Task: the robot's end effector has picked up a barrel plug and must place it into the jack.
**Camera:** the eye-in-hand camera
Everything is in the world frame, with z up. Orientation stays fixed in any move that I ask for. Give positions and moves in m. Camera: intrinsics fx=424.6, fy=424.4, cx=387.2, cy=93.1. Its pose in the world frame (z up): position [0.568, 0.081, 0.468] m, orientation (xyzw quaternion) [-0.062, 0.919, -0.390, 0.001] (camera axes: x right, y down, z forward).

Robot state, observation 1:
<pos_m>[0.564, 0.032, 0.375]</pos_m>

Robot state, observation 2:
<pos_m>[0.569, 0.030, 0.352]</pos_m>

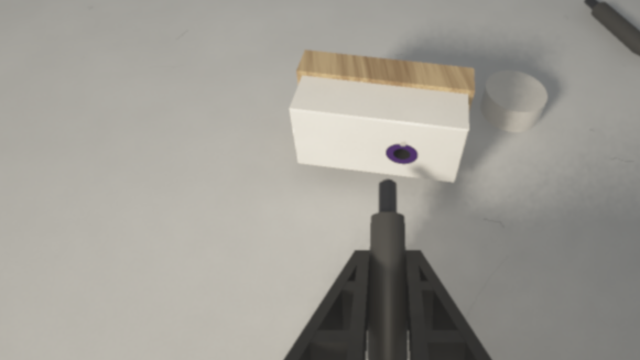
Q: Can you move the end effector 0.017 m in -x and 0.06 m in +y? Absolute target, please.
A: [0.552, 0.090, 0.352]
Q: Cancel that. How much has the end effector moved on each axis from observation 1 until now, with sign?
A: [0.005, -0.002, -0.023]
